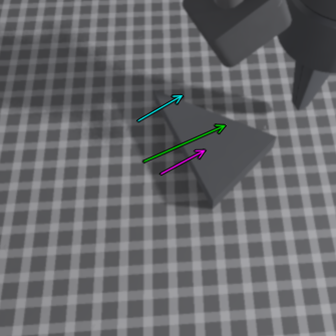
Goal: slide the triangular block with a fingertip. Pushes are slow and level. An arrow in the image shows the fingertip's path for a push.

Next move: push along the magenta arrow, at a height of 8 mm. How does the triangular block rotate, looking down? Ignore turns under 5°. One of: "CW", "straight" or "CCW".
straight

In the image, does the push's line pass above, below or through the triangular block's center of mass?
Through it

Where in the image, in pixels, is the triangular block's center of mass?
[212, 145]

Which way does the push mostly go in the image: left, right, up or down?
right
